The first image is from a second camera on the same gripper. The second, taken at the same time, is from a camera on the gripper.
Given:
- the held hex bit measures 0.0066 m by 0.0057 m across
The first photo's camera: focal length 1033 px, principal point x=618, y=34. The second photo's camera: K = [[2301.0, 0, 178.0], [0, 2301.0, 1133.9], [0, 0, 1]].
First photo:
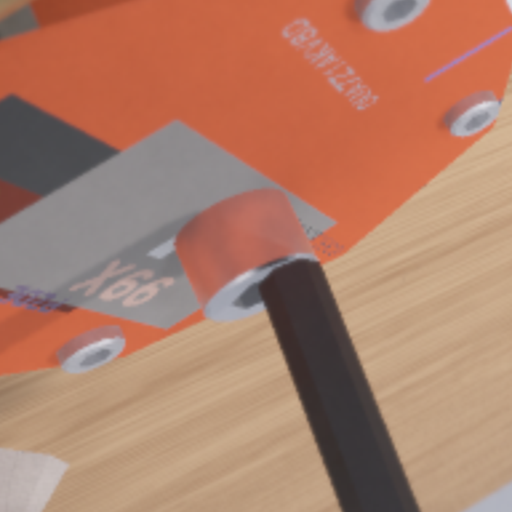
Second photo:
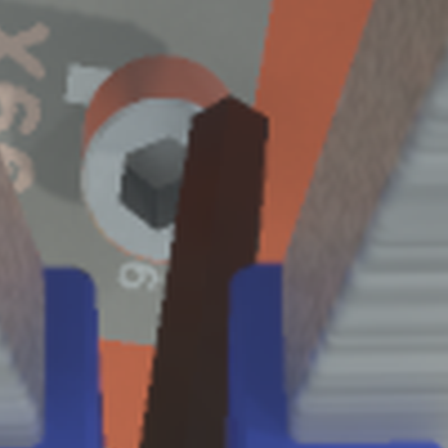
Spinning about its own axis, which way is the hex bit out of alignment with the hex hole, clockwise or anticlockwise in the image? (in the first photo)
It's out anticlockwise.
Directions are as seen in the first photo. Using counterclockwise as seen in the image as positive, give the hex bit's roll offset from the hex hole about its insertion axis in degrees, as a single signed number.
9.5
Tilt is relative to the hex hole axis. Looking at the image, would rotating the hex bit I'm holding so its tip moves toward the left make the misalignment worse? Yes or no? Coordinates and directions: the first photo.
No
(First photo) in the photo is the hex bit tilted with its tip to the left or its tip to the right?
right
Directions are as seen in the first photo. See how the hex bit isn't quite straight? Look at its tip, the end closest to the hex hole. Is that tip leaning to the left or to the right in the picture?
Right
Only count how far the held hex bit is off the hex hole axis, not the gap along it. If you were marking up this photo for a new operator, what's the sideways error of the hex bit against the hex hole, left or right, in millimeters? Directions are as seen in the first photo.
Right, 3 mm
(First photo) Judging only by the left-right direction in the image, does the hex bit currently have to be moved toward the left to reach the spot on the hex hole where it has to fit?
Yes
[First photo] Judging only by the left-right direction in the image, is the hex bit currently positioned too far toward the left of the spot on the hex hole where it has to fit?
No
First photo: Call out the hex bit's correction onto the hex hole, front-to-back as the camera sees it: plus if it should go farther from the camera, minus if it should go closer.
+6 mm
